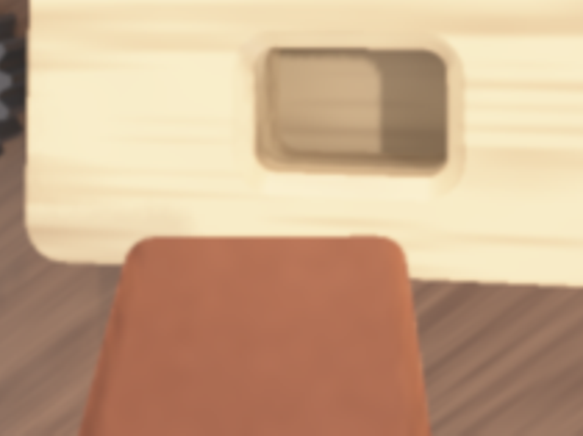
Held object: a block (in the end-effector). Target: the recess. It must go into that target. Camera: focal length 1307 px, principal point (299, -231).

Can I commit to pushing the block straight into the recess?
Not yet. Swing the block's tail end 10° to the left and 15° toward the top of the picture, pivoting on its tip. Move the block 0.5 mm to the left and 8.6 mm toward the top of the picture. Then slide it straight in.
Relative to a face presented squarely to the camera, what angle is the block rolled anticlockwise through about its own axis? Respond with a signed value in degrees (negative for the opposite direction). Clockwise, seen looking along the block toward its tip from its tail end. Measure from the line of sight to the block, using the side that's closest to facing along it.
4
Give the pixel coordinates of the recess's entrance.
(346, 113)
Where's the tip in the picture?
(266, 315)
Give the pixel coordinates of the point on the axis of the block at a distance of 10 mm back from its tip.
(261, 399)
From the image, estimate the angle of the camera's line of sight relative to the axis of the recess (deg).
12
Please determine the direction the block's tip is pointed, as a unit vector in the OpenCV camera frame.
[0.01, -0.16, 0.99]
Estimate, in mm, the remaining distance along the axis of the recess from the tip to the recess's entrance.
Unclear when looking along the axis: roughly 39 to 55 mm. A side view would settle it.
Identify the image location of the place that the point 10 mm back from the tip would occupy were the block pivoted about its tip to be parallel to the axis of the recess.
(236, 359)
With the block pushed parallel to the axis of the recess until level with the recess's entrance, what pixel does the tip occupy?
(351, 194)
